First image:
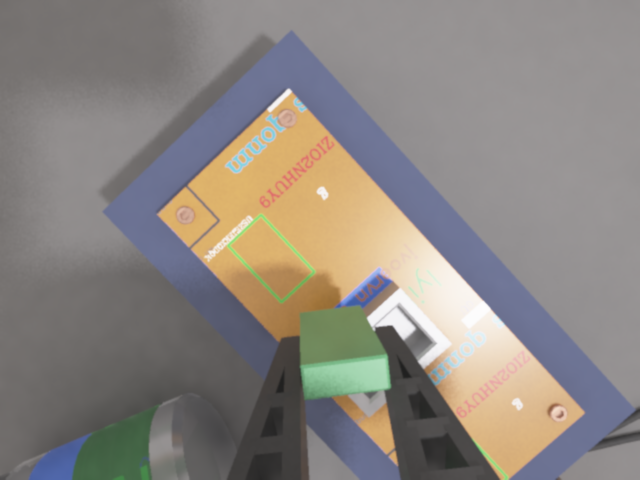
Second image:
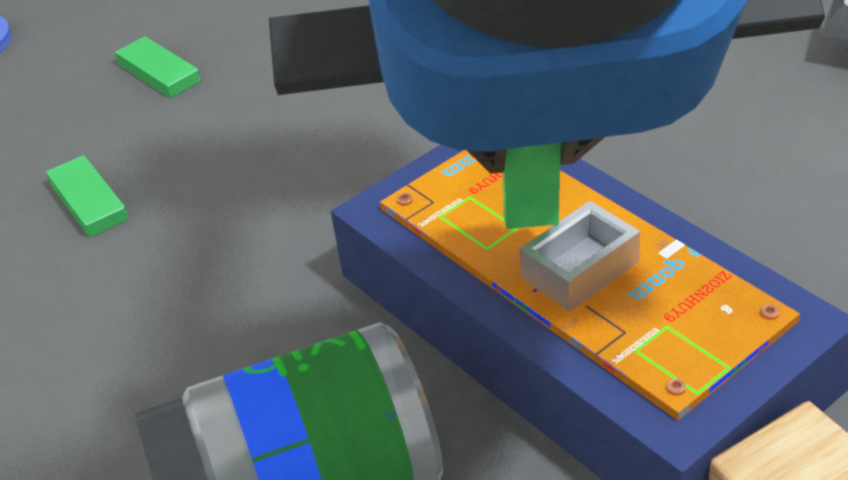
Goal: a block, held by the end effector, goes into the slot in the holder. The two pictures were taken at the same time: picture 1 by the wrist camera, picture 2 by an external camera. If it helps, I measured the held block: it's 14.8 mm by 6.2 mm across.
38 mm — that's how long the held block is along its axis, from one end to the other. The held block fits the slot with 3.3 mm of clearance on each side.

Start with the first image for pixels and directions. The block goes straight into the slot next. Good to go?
No. Tilt the block's rear end 2° left, pivoting on its tip. Turn it 36° counterclockwise, as seen from its rear end. Shift the block 10.4 mm right and 11.5 mm away from the camera. Then push it straight in.
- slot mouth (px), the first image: (384, 353)
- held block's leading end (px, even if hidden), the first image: (331, 320)
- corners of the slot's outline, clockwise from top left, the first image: (335, 363), (399, 305), (433, 343), (369, 400)
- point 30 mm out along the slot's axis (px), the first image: (404, 402)
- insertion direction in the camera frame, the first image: [0.00, -0.08, 1.00]
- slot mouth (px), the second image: (579, 239)
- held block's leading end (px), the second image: (530, 220)
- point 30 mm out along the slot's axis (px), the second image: (577, 153)
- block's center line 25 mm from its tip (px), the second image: (531, 150)
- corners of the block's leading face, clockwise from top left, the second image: (505, 216), (554, 212), (556, 224), (507, 229)
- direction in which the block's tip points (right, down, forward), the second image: [0.06, 0.73, 0.68]
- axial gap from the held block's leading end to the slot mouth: 0.5 mm
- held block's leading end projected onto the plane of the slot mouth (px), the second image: (530, 222)
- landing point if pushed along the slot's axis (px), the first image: (331, 320)
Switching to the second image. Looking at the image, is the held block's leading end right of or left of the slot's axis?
left
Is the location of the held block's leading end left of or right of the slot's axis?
left
